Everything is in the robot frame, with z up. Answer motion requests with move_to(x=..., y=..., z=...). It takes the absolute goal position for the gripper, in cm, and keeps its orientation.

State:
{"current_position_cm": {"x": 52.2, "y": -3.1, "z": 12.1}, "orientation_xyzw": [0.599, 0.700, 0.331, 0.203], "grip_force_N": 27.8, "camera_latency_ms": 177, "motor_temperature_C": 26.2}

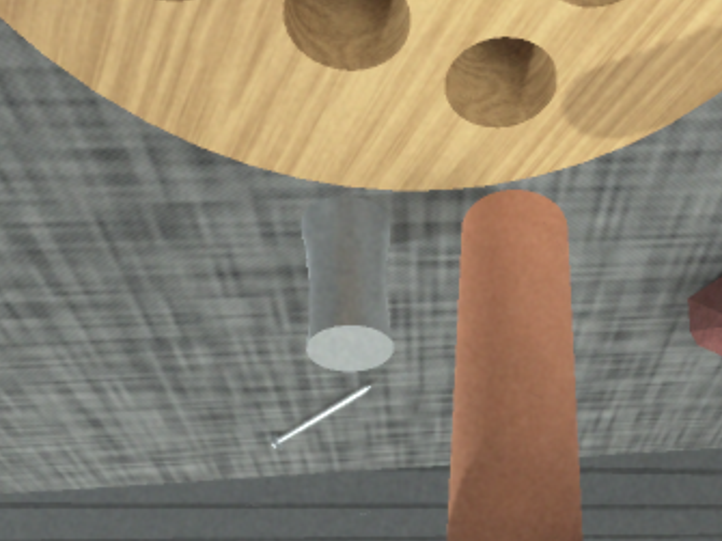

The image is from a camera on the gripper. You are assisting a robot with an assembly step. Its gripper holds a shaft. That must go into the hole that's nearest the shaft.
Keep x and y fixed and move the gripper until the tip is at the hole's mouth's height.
move_to(x=52.2, y=-3.1, z=9.9)
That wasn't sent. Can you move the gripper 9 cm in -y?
move_to(x=52.2, y=-12.1, z=12.1)
